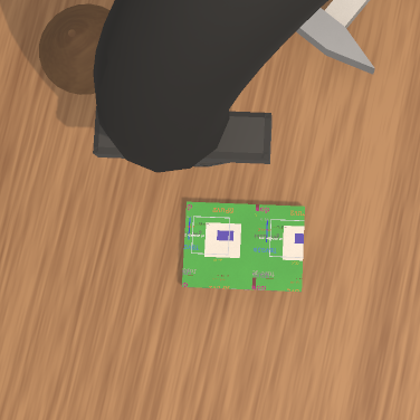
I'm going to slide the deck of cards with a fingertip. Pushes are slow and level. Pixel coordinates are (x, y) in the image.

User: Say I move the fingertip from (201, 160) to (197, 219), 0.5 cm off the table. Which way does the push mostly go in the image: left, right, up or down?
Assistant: down

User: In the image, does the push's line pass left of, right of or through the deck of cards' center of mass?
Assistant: Left of it

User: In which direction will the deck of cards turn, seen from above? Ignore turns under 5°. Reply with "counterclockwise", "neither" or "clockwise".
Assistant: counterclockwise
